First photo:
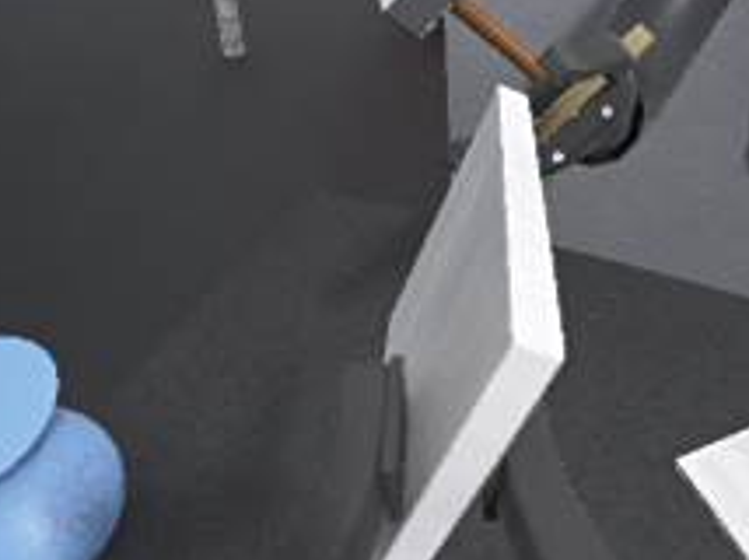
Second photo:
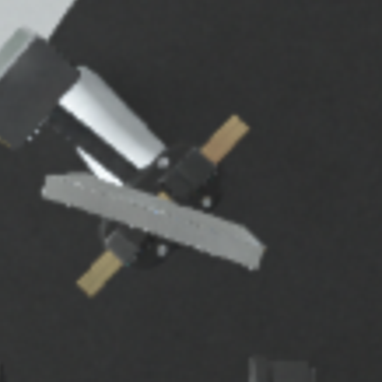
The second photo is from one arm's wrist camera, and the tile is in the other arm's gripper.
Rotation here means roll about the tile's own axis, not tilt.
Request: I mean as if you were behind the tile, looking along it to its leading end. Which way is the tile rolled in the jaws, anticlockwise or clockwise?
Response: clockwise
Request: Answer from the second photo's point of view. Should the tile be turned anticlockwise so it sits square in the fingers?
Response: no
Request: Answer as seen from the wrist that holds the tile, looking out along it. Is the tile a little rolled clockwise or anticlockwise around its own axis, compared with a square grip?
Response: clockwise
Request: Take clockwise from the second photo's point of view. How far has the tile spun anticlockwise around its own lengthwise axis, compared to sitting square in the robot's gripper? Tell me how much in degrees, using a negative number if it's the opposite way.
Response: +24
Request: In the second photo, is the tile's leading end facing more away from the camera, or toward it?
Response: toward
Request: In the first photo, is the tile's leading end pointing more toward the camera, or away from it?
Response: away
